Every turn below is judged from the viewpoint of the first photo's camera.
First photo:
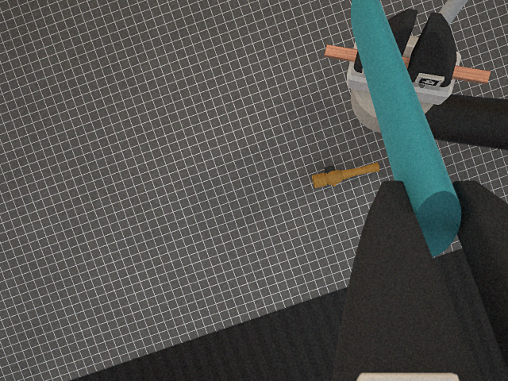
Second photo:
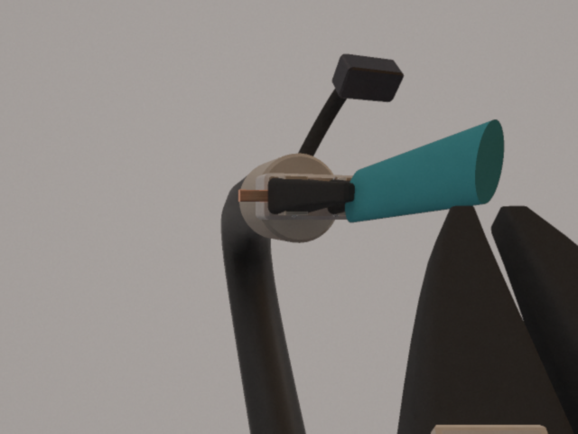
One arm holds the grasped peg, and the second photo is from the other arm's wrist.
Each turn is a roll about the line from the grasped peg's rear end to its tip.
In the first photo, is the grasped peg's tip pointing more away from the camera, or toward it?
Away

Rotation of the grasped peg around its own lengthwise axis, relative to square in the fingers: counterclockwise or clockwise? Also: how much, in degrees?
Counterclockwise, 15°
